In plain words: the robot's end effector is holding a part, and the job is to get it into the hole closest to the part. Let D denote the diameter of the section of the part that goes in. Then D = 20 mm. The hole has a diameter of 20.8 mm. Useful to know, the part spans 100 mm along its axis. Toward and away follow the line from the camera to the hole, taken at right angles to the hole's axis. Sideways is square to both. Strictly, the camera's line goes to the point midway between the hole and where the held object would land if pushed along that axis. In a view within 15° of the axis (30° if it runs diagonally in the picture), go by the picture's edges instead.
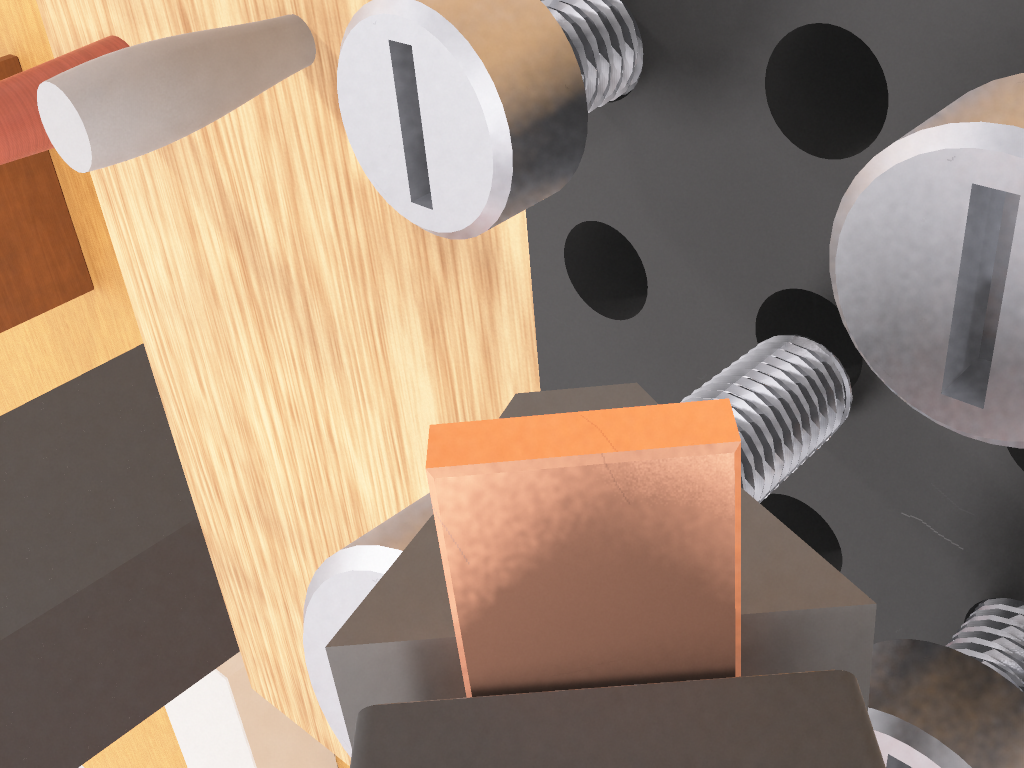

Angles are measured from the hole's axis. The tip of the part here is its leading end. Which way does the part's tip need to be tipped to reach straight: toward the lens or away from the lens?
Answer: Toward the lens, by 11°.
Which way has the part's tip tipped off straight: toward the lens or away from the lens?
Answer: Away from the lens, by 11°.
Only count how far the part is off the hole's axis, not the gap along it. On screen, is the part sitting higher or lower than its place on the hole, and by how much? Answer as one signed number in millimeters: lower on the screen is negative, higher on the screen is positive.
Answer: -4.6 mm
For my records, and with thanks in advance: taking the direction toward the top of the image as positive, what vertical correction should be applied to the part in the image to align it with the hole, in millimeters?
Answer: +4.6 mm
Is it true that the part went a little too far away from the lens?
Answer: Yes
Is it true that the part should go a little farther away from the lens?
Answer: No
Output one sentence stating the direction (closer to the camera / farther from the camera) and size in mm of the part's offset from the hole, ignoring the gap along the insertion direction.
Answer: The part is 4.6 mm farther from the camera.
